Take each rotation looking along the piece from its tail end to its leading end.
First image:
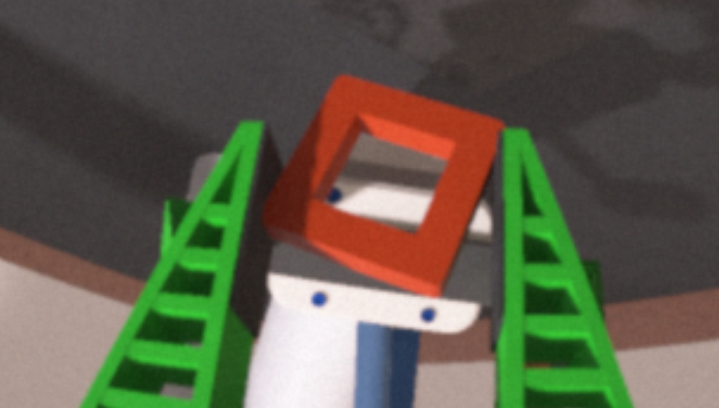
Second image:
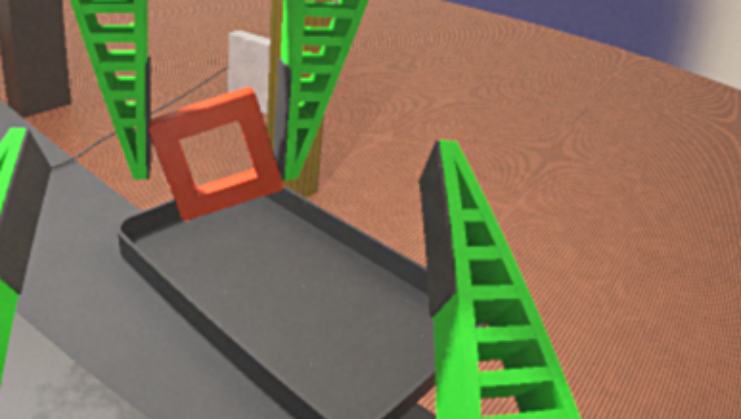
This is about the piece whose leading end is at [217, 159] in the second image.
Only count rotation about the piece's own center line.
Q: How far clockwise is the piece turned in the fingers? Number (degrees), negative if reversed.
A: 18.9
